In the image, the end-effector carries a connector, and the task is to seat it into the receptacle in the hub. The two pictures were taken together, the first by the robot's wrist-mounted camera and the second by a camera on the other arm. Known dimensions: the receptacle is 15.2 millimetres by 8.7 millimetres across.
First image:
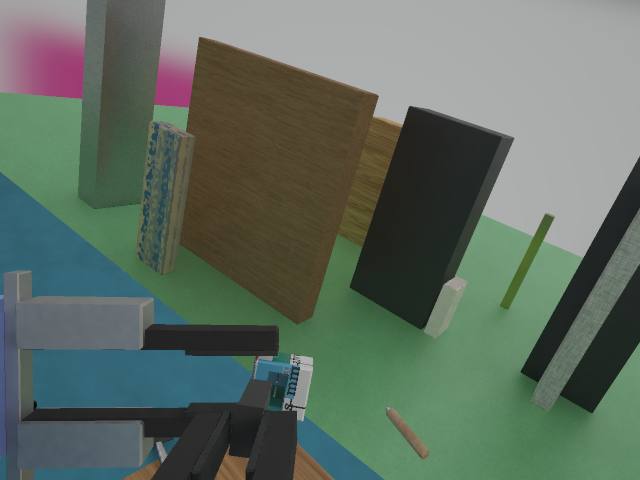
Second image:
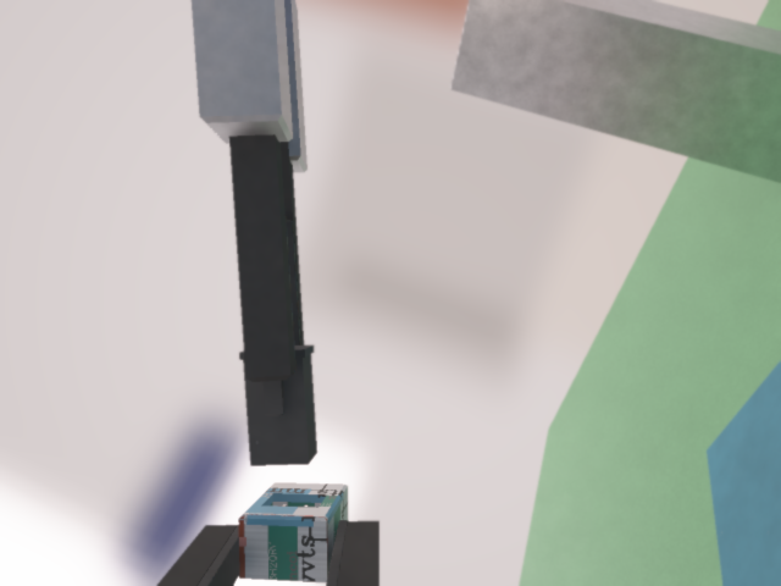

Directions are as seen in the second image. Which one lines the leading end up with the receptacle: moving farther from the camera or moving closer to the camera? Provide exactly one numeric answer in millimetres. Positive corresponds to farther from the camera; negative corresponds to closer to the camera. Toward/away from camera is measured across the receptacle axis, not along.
5

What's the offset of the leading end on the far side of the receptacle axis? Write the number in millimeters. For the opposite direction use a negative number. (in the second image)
-5

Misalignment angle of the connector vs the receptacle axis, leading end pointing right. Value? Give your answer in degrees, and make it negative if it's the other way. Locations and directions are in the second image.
2.6

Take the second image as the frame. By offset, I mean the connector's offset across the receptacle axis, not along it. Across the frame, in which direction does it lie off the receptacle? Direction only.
left

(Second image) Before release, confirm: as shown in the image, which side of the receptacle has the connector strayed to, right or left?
Left

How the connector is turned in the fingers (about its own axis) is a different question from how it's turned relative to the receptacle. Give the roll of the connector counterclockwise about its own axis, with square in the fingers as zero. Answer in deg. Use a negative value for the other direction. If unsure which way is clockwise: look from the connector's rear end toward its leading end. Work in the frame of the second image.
-9.6
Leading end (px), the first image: [258, 399]
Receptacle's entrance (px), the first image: [275, 390]
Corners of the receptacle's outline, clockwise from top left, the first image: [268, 370], [289, 374], [282, 410], [261, 406]
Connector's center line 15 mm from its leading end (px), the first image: [252, 414]
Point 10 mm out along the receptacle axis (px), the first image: [273, 400]
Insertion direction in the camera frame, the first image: [-0.05, -0.06, 1.00]
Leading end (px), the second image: [284, 460]
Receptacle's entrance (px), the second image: [295, 500]
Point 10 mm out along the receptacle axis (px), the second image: [294, 462]
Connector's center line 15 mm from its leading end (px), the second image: [281, 402]
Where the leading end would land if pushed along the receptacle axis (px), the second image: [285, 508]
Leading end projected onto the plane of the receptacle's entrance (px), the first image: [262, 386]
